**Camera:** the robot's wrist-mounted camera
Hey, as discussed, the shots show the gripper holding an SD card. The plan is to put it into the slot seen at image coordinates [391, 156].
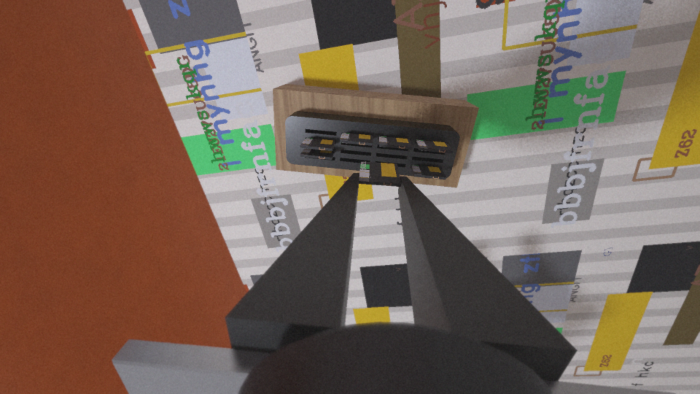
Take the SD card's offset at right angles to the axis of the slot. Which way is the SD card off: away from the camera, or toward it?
toward

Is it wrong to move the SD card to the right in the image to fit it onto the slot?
No
